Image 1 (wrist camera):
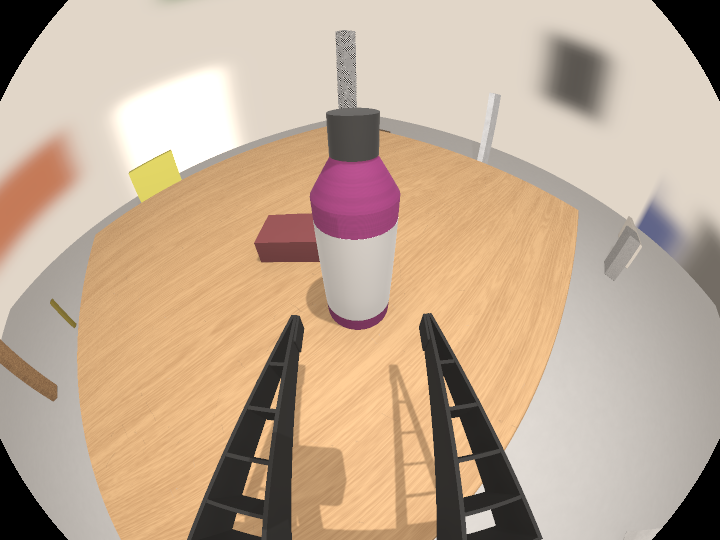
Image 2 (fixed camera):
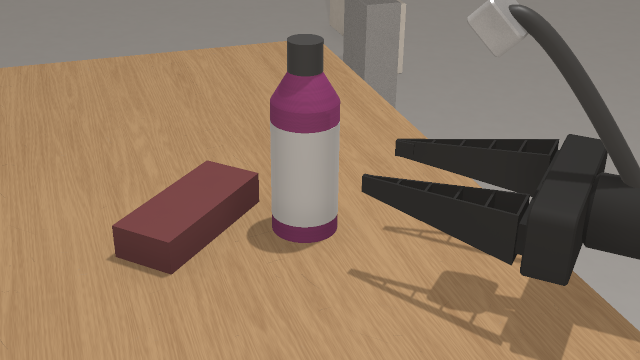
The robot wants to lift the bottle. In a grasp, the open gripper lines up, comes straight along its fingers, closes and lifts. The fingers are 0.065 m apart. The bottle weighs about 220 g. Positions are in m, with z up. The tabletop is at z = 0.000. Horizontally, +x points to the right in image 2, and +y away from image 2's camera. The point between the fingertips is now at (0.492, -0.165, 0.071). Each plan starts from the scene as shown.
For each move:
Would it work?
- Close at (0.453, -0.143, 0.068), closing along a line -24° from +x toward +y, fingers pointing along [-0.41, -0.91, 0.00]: No
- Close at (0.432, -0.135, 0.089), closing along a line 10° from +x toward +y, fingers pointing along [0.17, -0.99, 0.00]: Yes
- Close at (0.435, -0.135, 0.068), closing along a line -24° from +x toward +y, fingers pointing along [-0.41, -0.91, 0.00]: Yes
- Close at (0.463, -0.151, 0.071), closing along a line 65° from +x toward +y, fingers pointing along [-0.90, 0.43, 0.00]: No
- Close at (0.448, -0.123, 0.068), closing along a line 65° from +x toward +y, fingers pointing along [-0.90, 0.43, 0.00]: No
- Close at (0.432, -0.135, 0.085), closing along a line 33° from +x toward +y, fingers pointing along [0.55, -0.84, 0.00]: Yes
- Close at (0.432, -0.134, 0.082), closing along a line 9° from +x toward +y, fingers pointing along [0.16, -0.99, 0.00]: Yes
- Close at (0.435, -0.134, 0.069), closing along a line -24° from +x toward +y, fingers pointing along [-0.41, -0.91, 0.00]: Yes
